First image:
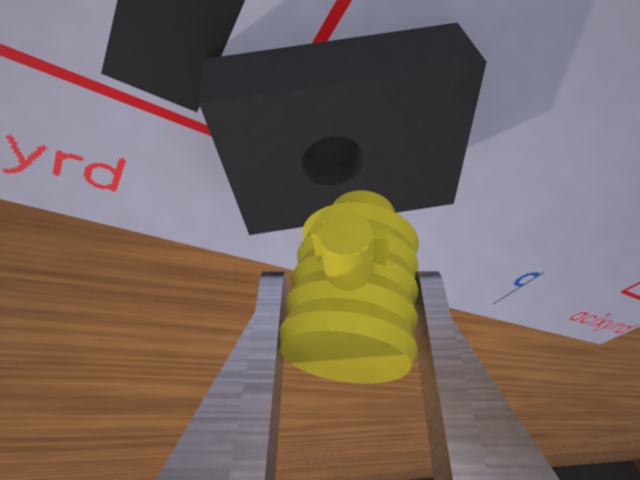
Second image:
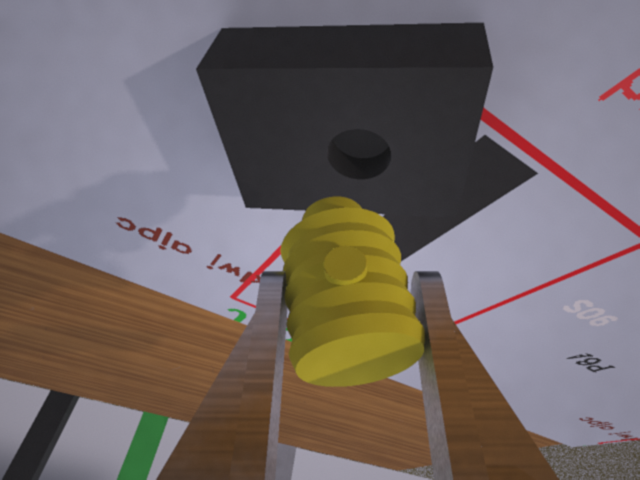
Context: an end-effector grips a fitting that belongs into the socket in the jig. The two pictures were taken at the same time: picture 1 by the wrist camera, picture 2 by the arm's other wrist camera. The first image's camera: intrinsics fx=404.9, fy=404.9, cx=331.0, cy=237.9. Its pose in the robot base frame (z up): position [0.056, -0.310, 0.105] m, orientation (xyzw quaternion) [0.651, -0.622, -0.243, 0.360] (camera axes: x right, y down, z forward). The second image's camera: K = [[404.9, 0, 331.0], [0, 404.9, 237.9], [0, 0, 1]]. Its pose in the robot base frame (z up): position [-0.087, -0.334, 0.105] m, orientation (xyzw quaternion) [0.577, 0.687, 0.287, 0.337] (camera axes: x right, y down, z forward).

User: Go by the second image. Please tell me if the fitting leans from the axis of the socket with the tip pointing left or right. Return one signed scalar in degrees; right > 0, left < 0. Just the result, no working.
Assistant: -15
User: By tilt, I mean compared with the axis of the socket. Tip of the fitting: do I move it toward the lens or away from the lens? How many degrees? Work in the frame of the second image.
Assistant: Toward the lens, 3°
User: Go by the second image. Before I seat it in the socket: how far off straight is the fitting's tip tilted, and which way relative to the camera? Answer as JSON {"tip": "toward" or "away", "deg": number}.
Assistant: {"tip": "away", "deg": 3}
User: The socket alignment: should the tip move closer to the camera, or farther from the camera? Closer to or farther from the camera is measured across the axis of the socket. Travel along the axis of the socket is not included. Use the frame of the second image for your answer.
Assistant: Closer
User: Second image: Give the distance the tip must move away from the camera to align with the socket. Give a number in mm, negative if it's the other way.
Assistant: -2.4
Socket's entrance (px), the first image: (333, 162)
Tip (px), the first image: (363, 212)
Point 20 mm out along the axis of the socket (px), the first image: (344, 216)
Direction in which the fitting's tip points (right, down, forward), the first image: [0.14, -0.78, 0.61]
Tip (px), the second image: (332, 217)
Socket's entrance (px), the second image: (358, 155)
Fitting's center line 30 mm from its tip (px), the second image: (354, 330)
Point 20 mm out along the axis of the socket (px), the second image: (351, 210)
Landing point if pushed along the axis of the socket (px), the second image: (342, 160)
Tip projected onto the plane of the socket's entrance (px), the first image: (349, 155)
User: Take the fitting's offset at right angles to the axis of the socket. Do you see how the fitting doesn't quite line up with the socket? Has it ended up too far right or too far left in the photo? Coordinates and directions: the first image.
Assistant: It's ended up too far right.
